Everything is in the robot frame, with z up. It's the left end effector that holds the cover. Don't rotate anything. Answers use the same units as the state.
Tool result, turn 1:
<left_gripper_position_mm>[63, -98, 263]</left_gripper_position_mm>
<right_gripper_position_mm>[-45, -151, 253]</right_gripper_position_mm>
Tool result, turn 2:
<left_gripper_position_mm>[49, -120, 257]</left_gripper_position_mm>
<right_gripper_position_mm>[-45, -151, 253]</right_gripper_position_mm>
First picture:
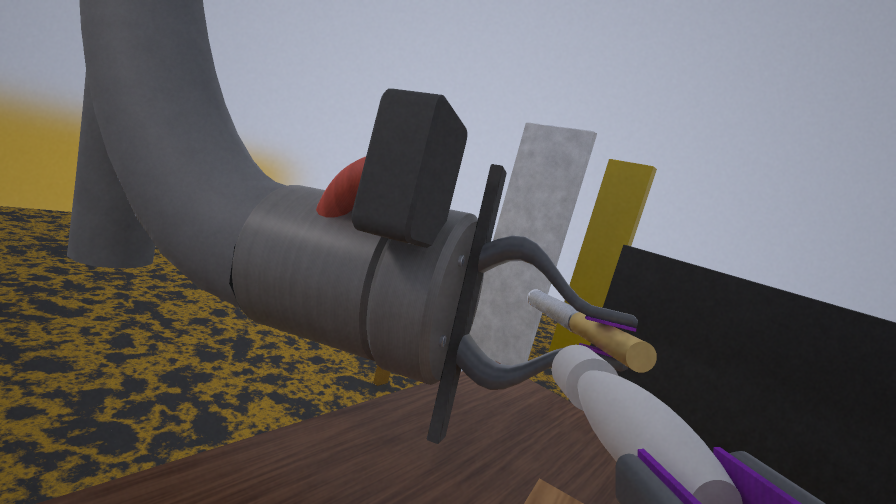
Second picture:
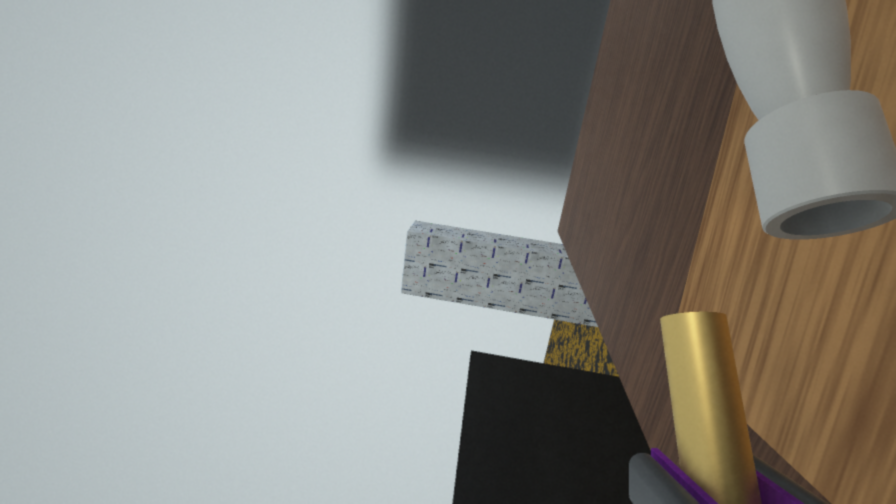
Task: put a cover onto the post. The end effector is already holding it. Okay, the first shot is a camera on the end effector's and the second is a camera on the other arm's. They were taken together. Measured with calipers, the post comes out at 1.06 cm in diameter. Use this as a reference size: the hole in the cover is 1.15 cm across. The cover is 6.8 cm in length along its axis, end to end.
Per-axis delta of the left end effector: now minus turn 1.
[-14, -22, -6]
